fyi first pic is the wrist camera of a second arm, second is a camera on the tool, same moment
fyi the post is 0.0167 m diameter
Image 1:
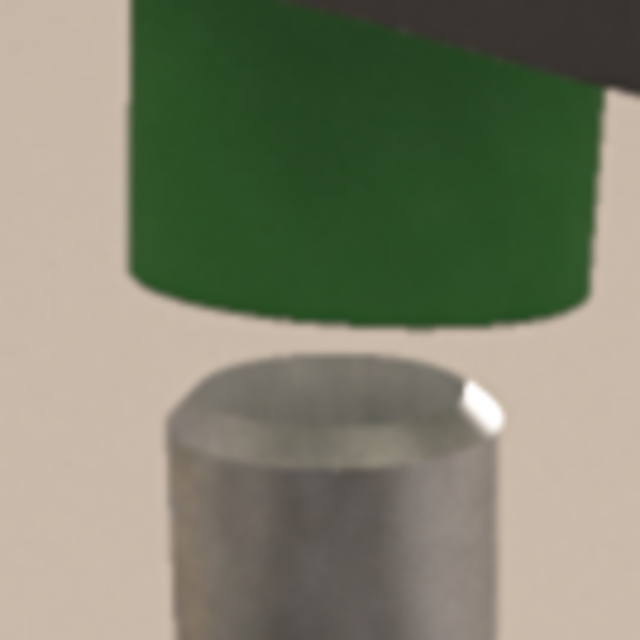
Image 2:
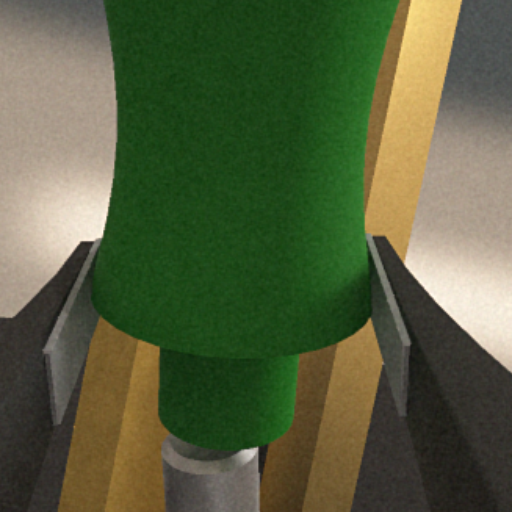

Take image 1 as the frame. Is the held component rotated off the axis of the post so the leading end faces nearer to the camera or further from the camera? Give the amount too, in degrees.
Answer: nearer, 3°

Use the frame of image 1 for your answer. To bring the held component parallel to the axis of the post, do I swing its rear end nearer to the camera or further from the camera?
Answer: nearer

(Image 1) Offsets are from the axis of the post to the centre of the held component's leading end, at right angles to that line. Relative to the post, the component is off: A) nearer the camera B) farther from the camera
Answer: B

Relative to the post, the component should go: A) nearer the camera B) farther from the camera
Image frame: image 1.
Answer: A

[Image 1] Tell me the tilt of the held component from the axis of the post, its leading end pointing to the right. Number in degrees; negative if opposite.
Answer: -3
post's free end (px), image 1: x=332, y=388
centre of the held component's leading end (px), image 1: x=359, y=284
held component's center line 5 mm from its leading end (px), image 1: x=364, y=182
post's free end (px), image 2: x=209, y=438
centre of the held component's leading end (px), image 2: x=226, y=412
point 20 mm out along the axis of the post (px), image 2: x=204, y=333
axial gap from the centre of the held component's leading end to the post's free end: 4.6 mm
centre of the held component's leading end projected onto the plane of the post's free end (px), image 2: x=227, y=435
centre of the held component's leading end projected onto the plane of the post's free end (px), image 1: x=360, y=373

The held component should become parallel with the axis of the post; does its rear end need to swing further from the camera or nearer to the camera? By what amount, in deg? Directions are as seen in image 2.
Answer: further, 1°
